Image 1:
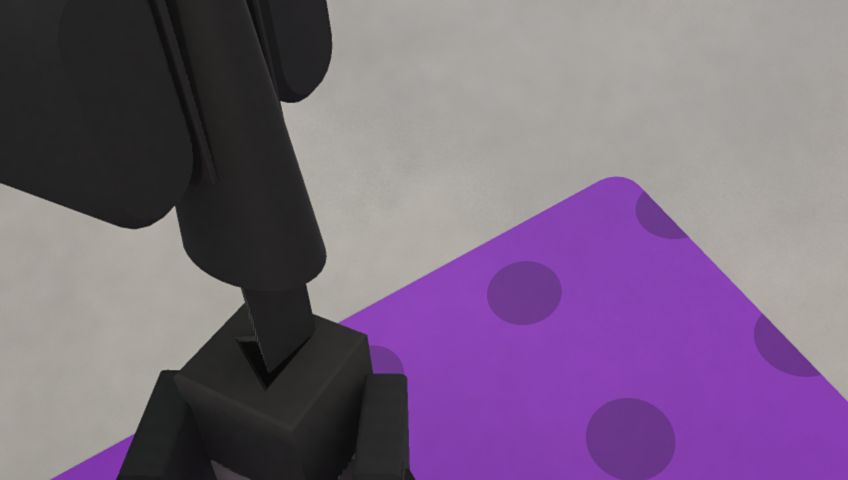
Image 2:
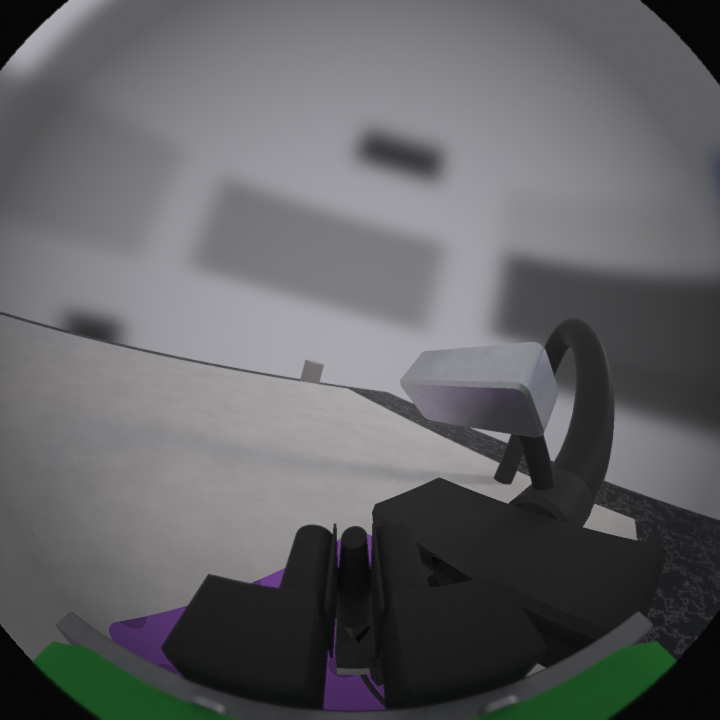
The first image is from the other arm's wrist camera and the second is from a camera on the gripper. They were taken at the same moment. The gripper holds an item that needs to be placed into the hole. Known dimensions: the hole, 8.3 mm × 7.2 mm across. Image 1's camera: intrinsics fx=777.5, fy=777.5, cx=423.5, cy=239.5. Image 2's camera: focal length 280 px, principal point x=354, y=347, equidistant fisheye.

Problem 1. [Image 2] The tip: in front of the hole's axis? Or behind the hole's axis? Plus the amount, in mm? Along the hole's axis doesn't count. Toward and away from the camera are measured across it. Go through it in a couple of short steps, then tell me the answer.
Image 2: tip at x=354, y=631, hole at x=358, y=631
Image 1: tip at x=279, y=344, hole at x=271, y=353
Let g be the gap along the axis, d the offset away from image 2's camera, and s the offset to the right in image 2
s ≈ -1.4 mm
In image 2 it looks 0.2 mm out along the axis: 0.54 g + 0.84 d + 0.01 s = 0.2
In image 1 it looks 0.7 mm out along the axis: 0.68 g - 0.56 d - 0.48 s = 0.7
Solving: g = 0.2 mm, d = 0.1 mm
Answer: 0.1 mm behind
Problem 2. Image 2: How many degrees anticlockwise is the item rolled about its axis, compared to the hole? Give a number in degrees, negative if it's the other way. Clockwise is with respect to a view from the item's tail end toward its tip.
-8
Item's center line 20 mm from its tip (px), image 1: x=244, y=213
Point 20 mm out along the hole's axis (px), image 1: x=234, y=222
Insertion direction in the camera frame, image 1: [0.05, 0.75, 0.66]
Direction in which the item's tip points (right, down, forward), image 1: [0.05, 0.75, 0.66]
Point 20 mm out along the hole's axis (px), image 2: x=359, y=600
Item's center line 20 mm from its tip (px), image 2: x=354, y=599
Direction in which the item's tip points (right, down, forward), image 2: [0.00, 1.00, -0.01]
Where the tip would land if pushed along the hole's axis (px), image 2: x=354, y=631
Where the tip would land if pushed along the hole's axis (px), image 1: x=279, y=345
